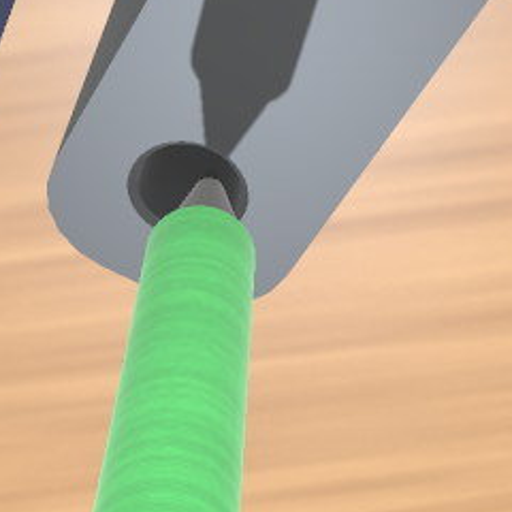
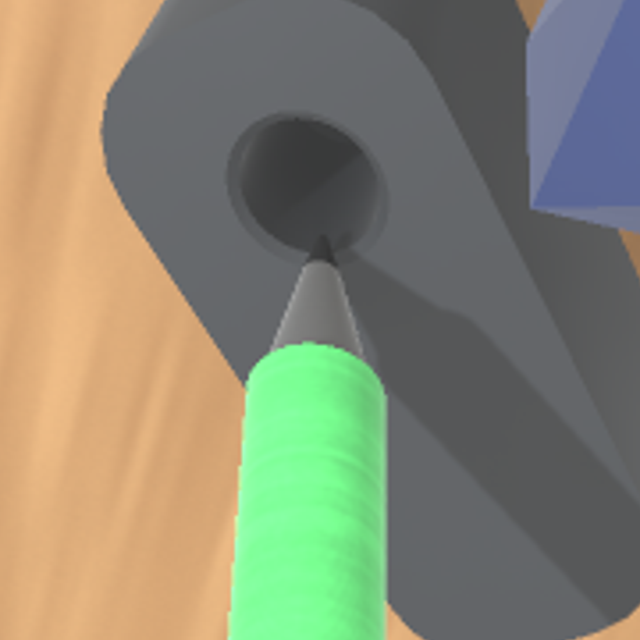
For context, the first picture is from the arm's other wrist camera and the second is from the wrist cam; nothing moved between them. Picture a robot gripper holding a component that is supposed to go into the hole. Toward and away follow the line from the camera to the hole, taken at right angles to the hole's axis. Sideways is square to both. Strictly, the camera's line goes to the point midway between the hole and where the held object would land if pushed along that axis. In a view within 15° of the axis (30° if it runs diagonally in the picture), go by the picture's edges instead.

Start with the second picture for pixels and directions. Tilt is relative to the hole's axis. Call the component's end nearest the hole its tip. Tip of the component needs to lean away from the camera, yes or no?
Yes
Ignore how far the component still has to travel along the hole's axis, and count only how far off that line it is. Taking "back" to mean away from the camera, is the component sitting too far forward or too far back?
too far back
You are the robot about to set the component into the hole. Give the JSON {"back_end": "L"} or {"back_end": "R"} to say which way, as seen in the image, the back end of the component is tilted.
{"back_end": "R"}
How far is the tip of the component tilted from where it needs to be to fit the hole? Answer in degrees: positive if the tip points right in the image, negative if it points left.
-9°
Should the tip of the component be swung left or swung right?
It should be swung right.
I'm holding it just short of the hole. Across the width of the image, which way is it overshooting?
To the right.
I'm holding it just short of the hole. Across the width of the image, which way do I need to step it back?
To the left.
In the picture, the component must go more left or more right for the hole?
More left
